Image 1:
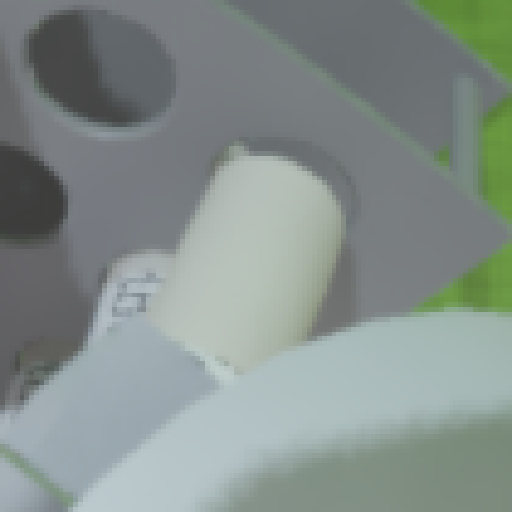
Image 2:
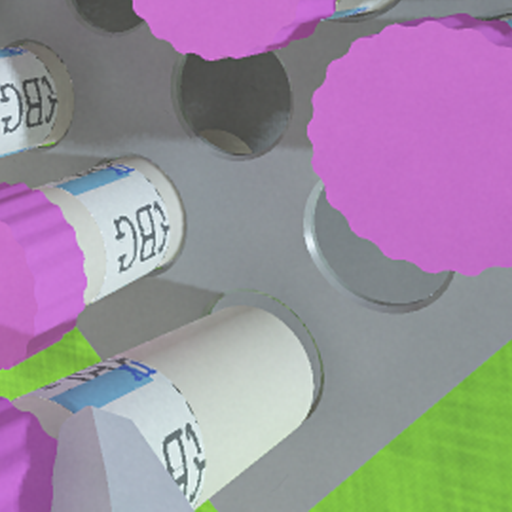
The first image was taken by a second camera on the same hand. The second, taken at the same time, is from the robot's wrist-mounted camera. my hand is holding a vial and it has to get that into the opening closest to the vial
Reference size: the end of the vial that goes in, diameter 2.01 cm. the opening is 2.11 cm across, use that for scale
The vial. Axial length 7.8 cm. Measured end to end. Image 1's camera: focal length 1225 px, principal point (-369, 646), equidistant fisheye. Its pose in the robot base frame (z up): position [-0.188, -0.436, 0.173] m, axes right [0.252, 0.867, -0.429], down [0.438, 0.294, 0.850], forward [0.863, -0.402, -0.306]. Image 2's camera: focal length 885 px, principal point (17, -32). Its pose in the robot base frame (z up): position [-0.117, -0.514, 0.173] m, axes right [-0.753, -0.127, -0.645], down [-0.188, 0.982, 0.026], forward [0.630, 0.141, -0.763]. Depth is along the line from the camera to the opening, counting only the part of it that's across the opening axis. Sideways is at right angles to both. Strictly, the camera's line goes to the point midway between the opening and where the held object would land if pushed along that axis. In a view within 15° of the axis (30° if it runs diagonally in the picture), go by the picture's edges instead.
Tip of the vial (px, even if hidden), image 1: (277, 210)
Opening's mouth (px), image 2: (256, 357)
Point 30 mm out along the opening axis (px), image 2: (162, 435)
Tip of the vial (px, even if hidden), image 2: (253, 369)
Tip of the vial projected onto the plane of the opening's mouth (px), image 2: (264, 360)
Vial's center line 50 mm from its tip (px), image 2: (81, 472)
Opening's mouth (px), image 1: (281, 199)
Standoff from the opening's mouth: 4 mm
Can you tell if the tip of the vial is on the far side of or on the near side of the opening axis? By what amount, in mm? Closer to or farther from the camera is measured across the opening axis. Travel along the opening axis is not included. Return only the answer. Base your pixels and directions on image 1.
Near side, 1 mm
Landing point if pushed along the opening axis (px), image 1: (281, 191)
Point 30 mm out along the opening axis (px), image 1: (250, 353)
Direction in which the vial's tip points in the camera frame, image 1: [0.55, -0.79, 0.25]
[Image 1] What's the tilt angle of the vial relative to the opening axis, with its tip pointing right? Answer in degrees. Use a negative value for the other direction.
8
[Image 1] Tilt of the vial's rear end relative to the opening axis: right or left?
Left
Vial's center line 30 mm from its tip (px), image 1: (212, 357)
